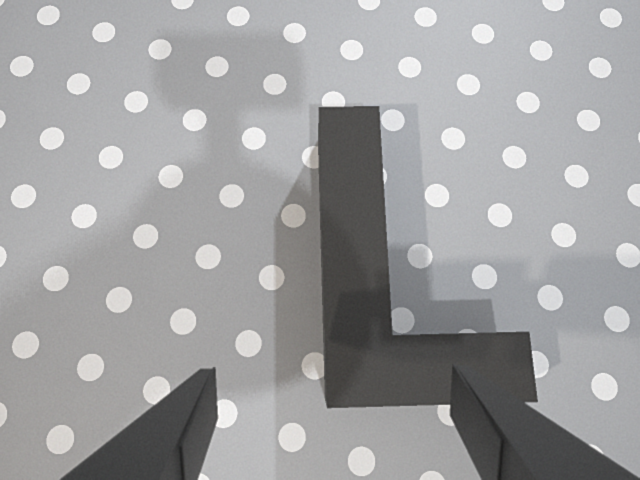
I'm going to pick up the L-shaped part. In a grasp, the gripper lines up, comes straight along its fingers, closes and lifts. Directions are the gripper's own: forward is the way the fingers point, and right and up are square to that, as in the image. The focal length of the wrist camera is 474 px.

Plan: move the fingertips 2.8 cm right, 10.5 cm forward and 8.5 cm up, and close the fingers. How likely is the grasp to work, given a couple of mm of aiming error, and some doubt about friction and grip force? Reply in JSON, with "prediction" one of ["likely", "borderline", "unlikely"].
{"prediction": "borderline"}
